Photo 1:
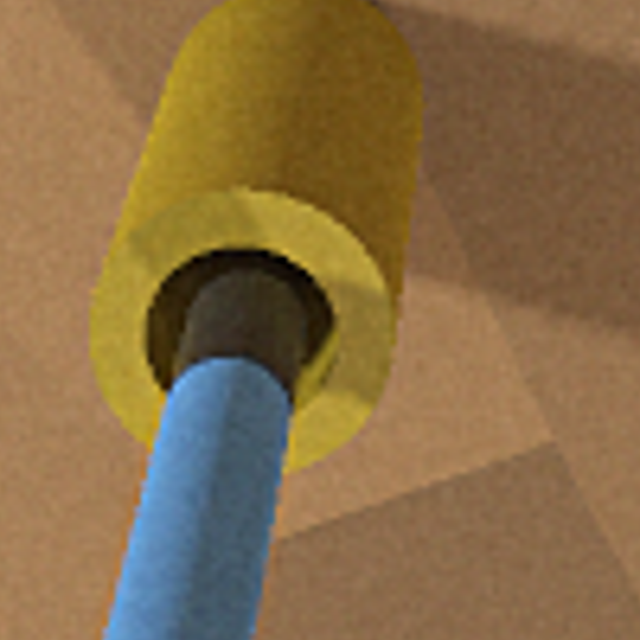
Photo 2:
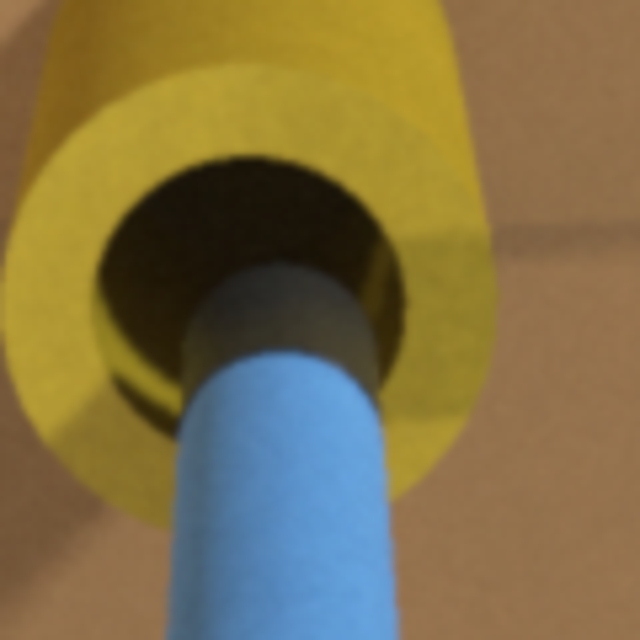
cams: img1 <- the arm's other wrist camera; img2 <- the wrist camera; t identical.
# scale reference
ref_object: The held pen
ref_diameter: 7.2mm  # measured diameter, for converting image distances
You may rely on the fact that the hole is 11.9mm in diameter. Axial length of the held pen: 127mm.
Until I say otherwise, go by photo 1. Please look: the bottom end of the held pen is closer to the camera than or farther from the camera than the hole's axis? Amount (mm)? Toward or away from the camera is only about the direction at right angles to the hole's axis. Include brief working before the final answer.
Photo 1: leading end at x=248, y=321, hole at x=240, y=339
Photo 2: leading end at x=279, y=350, hole at x=248, y=309
Let g be the gap along the axis, d the offset away from photo 1's camera, and s the offset to the right in photo 1
s ≈ 0.2 mm
In photo 1 it looks -1.1 mm out along the axis: 0.43 g + 0.9 d = -1.1
In photo 2 it looks 1.5 mm out along the axis: 0.27 g - 0.63 d + 0.73 s = 1.5
Solving: g = 1.0 mm, d = -1.7 mm
=> 1.7 mm closer

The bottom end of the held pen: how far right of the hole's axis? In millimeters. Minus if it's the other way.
0.2

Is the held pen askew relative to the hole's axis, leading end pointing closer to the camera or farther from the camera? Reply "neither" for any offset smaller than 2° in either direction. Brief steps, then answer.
Leading end at x=248, y=321
30 mm back along its center line: x=194, y=569
If it were straight, that would be at x=191, y=569
The difference has a component of 0.7 px closer to the camera
At about 17.06 px/mm, that's 0.7 / 17.06 = 0.0 mm
Its back end leans asin(0.0 / 30) = 0° that way
=> neither

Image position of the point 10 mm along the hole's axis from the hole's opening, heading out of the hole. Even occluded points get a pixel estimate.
x=222, y=413

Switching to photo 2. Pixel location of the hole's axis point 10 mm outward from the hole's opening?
x=248, y=384

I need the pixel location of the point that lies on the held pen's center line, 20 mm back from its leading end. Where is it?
x=281, y=518

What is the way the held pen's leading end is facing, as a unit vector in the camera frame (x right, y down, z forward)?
[0.01, -0.34, 0.94]

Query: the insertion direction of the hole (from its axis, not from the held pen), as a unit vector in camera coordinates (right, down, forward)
[0.00, -0.34, 0.94]

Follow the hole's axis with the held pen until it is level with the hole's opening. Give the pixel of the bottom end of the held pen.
x=279, y=342

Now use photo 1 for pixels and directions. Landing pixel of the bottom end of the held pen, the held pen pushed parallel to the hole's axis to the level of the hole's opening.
x=249, y=314

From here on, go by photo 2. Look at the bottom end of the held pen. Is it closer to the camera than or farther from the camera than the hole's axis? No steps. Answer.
farther

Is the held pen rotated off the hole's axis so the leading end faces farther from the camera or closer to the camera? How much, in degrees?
0°
